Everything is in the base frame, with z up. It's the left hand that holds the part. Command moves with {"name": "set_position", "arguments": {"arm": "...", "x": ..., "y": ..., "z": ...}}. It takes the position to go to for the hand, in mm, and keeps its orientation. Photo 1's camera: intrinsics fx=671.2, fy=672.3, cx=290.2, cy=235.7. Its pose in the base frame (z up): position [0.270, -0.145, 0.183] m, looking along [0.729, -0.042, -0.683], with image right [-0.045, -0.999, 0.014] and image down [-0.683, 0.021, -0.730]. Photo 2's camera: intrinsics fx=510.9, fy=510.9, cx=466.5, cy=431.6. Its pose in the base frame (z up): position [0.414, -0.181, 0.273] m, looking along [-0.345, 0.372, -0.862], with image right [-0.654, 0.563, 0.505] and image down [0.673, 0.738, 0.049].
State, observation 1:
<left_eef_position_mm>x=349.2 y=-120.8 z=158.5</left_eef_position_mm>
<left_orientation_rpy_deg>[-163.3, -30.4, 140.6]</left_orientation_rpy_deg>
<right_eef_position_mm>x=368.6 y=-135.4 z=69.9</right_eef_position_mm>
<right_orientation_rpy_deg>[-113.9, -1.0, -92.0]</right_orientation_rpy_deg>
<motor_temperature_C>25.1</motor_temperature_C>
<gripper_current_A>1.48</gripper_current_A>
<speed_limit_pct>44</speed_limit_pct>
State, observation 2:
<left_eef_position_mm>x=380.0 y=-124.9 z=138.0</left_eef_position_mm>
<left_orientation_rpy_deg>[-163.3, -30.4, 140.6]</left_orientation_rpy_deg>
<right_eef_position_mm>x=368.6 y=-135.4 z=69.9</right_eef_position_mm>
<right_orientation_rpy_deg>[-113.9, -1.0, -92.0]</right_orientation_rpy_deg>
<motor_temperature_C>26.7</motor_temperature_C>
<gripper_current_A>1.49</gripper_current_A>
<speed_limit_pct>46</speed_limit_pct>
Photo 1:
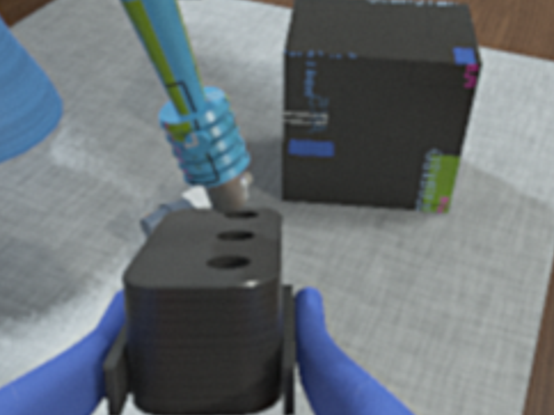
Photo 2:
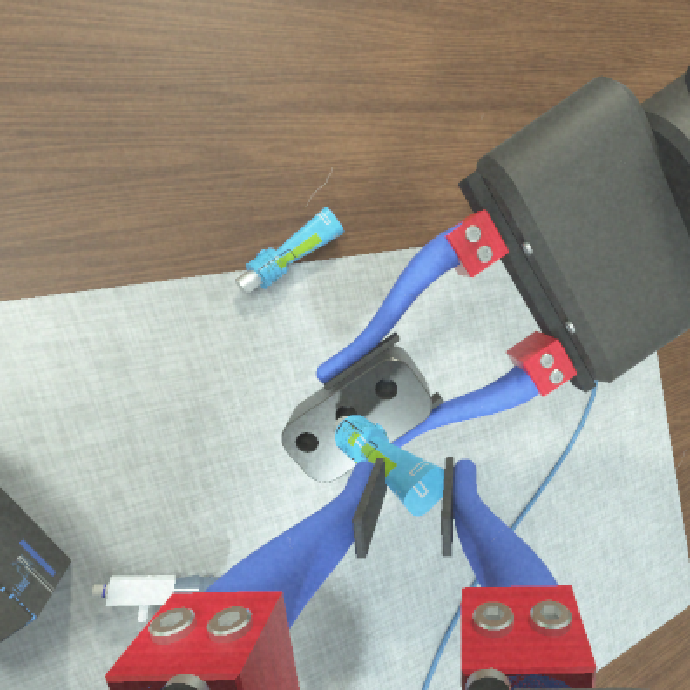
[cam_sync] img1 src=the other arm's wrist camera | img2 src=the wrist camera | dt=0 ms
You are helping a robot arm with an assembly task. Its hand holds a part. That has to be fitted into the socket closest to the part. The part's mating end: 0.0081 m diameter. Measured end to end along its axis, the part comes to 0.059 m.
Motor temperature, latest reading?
26.7 C
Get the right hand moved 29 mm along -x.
{"name": "set_position", "arguments": {"arm": "right", "x": 339.6, "y": -135.4, "z": 69.9}}
